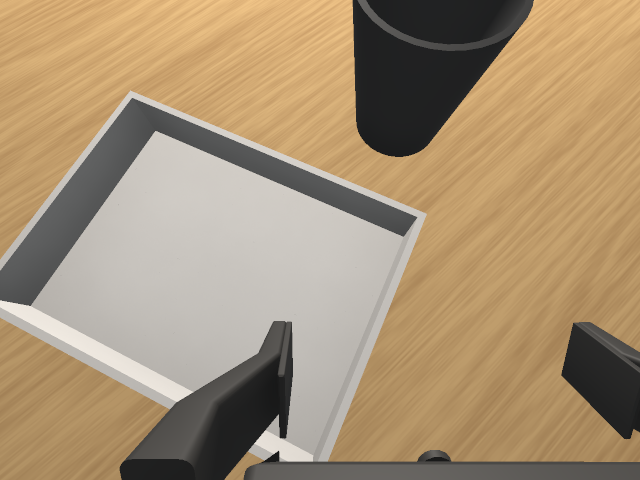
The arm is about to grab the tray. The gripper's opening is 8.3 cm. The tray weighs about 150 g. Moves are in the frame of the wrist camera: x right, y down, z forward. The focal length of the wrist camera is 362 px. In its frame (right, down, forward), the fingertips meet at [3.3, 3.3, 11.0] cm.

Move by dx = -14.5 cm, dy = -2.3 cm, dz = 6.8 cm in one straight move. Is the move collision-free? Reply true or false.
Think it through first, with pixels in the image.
Path of the gripper's tip: [429, 348] to [92, 259]
Height above the table: 10.5 cm to 4.7 cm
Nothing is in the way.
Answer: true

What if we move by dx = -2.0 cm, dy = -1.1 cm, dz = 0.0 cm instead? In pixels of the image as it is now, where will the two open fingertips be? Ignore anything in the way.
[225, 310] and [499, 311]

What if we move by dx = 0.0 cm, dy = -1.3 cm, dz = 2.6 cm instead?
[297, 292] and [519, 292]
